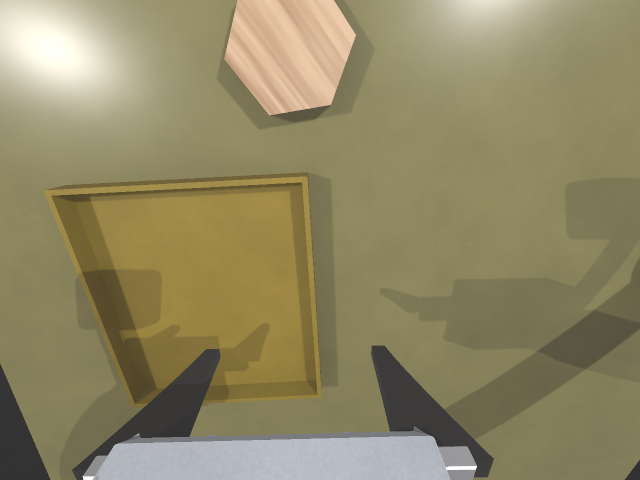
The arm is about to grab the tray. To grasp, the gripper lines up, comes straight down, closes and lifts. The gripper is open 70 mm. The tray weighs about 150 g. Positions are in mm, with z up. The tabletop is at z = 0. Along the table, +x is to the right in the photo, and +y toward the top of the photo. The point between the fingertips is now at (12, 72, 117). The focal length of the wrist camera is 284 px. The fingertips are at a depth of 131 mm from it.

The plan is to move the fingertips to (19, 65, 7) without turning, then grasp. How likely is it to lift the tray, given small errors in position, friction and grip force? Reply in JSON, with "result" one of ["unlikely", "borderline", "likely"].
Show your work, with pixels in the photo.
Open fingertips: (270, 262) and (354, 261)
Their height above the table: 7 mm
Way in: clear.
The fingers overlap it by 13 mm from their tips.
Width at the pads: 3 mm
Once gripped, the pads press on it head-on.
Weight: about 150 g
Center of mass: (211, 300), 96 mm horizontally from the middle of where it's gripped
The pads can hold that.
Answer: {"result": "likely"}
